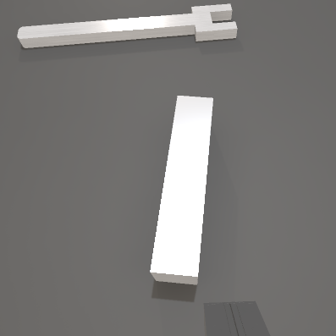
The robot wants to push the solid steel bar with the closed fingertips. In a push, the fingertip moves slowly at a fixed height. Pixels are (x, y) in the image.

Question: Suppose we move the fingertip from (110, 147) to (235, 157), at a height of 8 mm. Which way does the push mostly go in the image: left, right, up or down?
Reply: right

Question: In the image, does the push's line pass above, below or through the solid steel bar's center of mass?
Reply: Above it

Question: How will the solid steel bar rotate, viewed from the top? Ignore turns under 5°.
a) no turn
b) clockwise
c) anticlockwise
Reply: b
